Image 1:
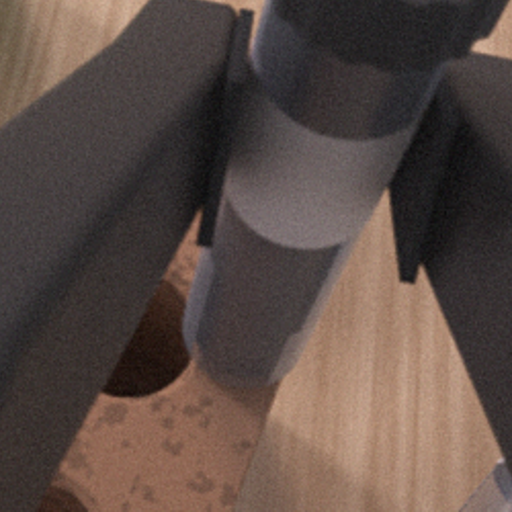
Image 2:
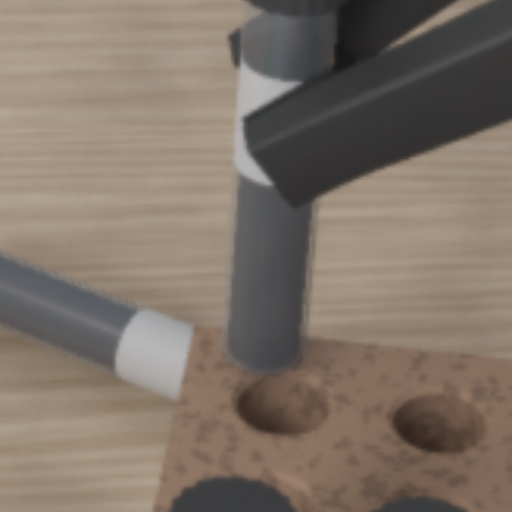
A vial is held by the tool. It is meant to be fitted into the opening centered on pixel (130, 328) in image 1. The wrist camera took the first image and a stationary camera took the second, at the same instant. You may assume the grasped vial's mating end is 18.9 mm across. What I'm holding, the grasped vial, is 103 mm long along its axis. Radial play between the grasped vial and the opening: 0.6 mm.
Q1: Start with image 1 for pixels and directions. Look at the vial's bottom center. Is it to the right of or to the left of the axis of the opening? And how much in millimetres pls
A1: 17 mm right
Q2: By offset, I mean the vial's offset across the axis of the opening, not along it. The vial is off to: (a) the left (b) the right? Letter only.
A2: b
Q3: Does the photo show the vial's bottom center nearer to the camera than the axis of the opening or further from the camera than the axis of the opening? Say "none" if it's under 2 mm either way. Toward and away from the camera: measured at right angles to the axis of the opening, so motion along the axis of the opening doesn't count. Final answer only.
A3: Further
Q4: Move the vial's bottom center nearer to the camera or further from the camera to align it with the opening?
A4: Nearer
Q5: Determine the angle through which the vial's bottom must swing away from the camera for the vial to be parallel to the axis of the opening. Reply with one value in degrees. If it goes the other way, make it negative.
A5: -1.3
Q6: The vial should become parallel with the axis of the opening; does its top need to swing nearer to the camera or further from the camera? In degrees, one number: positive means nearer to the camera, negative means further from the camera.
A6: -1.3
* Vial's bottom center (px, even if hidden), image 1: (245, 328)
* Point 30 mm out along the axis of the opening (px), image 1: (144, 240)
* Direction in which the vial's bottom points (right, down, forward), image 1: [-0.19, 0.55, 0.82]
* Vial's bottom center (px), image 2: (262, 351)
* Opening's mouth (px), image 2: (283, 401)
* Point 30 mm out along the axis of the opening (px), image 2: (290, 290)
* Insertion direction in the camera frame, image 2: [-0.06, 0.72, 0.69]
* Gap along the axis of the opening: 0 mm
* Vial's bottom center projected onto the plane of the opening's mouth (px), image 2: (262, 352)
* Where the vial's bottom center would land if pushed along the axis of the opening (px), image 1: (244, 329)
